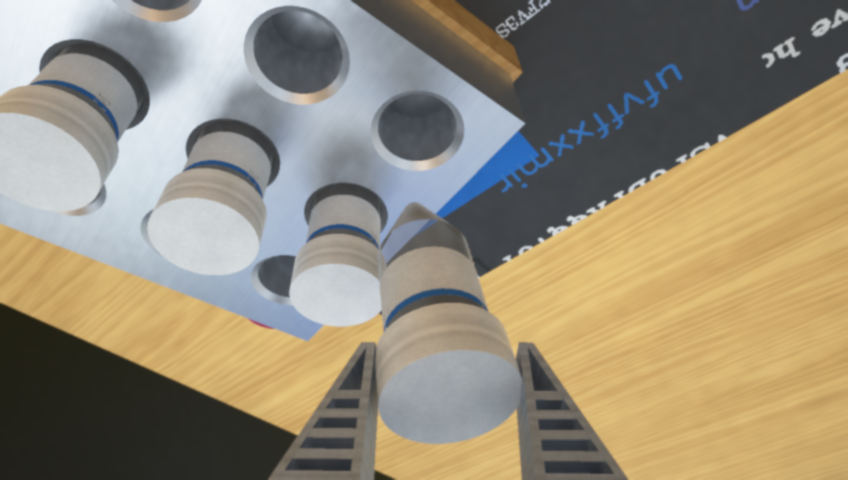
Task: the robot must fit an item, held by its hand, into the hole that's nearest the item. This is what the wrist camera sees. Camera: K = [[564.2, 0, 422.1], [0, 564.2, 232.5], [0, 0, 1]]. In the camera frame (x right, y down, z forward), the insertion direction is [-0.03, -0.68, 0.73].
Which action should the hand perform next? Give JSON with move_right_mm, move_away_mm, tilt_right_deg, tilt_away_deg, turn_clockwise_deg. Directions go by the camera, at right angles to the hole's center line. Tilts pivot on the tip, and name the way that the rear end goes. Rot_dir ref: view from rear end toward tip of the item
{"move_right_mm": 1.7, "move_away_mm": -9.2, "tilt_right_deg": -5, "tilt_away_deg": 6, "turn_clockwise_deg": 0}
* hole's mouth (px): [417, 132]
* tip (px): [414, 210]
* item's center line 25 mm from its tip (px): [426, 272]
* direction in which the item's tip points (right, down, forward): [-0.12, -0.59, 0.80]
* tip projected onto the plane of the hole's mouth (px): [412, 160]
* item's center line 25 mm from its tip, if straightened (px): [416, 282]
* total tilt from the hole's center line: 8.4°
